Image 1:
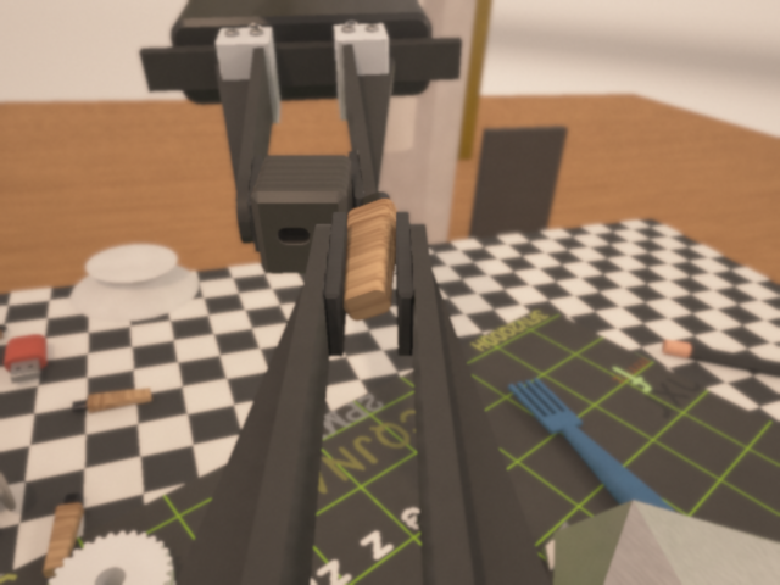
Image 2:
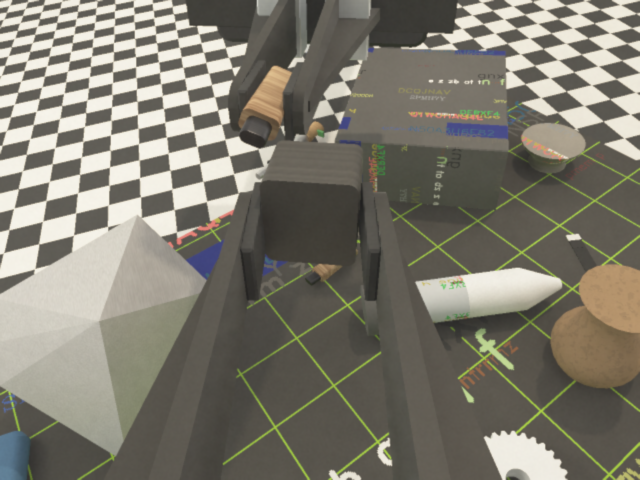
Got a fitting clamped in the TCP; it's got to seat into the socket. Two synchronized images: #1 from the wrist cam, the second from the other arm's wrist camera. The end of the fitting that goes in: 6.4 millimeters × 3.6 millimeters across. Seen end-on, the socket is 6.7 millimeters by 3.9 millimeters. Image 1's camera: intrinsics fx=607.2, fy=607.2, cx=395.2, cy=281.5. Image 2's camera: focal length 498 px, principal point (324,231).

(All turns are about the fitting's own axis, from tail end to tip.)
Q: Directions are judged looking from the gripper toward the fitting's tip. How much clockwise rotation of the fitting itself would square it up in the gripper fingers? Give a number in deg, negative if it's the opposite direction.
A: 22

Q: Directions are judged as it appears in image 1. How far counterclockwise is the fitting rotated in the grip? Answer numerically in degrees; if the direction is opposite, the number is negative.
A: 22

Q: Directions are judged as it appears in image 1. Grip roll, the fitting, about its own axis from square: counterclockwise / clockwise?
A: counterclockwise

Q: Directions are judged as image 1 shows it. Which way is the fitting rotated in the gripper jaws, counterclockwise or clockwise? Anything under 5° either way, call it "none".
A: counterclockwise
